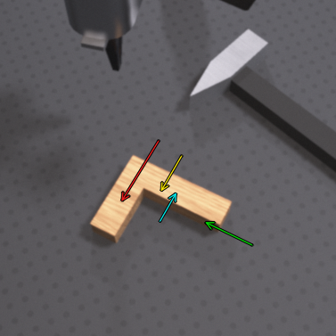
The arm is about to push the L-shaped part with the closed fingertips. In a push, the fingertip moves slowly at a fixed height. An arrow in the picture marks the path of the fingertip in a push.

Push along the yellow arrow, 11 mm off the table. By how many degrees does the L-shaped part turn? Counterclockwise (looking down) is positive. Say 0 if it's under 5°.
0
